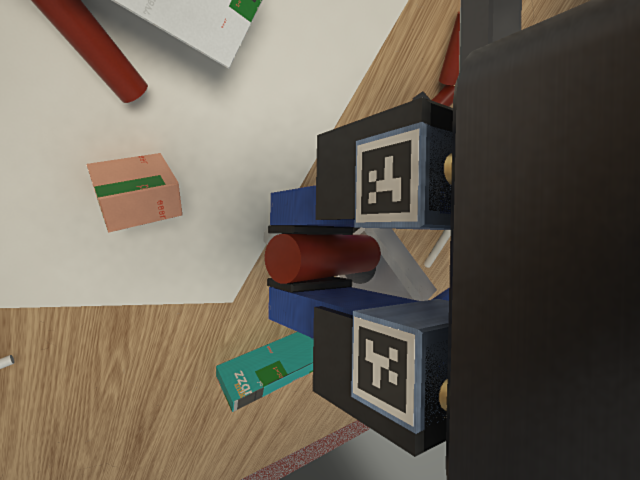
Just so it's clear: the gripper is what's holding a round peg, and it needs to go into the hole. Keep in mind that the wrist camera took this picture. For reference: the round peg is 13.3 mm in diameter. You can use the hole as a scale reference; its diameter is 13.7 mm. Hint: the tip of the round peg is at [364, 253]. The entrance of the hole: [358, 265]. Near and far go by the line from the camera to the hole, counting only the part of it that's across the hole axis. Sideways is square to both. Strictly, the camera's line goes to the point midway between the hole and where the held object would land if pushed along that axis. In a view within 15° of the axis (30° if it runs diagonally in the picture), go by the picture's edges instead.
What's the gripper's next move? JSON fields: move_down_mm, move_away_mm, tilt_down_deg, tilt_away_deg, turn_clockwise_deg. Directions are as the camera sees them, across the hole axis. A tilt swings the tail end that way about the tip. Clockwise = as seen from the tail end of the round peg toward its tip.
{"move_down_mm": 3.4, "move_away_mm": 4.5, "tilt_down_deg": 8, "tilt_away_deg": -7, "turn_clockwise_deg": 0}
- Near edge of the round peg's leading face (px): [379, 246]
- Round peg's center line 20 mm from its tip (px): [332, 255]
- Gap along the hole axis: 1 mm
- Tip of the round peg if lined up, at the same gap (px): [357, 266]
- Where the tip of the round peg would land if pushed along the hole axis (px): [365, 252]
